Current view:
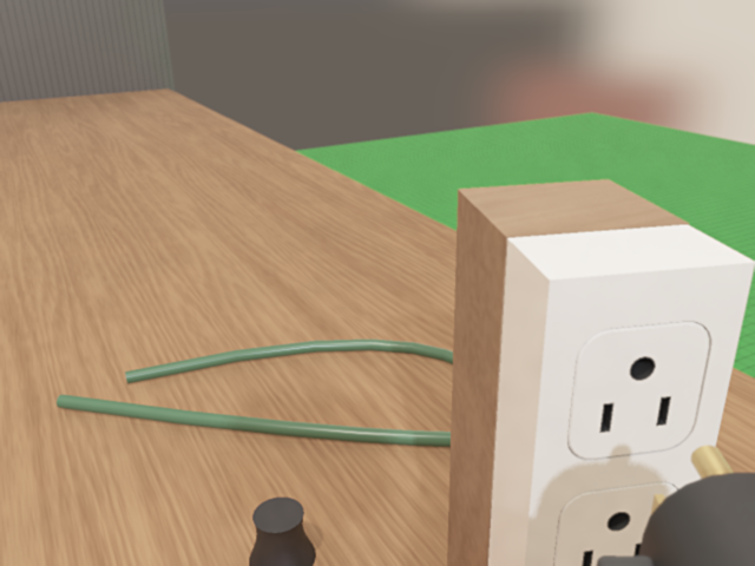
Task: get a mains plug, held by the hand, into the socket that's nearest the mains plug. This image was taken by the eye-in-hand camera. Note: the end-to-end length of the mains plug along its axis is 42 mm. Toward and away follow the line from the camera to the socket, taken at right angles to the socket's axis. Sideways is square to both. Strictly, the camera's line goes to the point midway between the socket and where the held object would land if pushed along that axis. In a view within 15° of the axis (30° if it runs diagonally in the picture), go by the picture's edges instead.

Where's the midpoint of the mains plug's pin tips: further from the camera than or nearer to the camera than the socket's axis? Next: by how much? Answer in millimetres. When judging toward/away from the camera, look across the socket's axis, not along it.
nearer, 3.1 mm
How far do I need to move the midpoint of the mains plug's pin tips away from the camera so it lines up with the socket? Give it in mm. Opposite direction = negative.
3.1
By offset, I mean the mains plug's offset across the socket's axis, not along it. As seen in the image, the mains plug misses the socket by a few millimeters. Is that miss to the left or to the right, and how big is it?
To the left, 3.2 mm
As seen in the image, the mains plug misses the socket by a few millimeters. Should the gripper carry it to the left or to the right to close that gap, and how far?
To the right, 3.2 mm
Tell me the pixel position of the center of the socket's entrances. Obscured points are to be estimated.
x=638, y=393
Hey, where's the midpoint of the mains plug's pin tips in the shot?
x=698, y=483
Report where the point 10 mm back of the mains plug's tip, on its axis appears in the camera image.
x=722, y=526
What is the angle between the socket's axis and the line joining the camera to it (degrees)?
43.6°
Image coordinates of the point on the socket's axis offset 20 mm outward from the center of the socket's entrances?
x=695, y=452
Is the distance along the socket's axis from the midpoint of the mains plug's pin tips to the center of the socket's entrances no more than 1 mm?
no
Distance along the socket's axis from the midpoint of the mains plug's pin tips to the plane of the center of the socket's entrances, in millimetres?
27.8 mm
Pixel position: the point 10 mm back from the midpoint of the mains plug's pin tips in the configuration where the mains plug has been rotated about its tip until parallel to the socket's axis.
x=735, y=525
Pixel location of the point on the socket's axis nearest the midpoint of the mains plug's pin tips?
x=721, y=481
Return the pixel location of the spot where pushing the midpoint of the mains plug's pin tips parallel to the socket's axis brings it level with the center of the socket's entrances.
x=618, y=395
